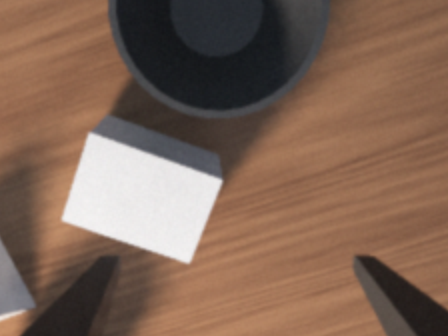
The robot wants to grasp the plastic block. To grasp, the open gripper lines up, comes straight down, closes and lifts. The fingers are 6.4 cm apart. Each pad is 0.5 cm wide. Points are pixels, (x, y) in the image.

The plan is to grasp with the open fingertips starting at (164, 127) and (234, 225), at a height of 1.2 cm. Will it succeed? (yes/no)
no
